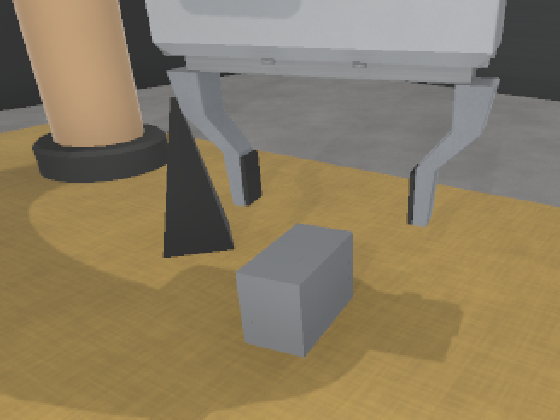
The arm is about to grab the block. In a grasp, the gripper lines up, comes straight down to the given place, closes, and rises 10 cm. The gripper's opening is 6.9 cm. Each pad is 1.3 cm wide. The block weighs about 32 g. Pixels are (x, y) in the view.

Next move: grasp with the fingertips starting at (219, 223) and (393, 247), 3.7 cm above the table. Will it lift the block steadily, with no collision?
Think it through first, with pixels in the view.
Way in: clear.
Between the pads: nothing. They close 0.7 cm short of it.
Answer: No.
